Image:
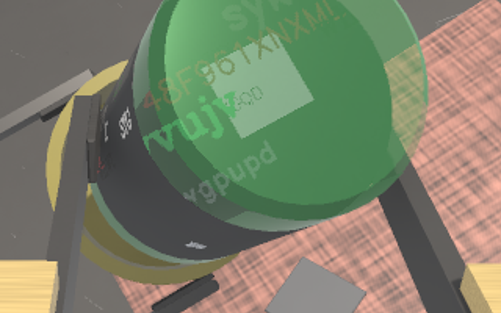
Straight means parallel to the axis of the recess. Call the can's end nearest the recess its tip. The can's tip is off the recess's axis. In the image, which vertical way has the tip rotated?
Down

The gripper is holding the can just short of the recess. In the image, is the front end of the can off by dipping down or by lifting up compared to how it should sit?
down

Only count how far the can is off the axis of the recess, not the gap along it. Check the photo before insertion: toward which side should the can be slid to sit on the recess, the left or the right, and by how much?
The left, 5 mm

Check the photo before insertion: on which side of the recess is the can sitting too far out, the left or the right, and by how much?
The right, 5 mm

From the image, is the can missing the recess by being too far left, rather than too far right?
No

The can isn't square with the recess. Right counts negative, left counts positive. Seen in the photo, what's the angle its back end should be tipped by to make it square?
13°

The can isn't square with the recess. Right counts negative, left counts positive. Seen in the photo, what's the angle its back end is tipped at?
-13°
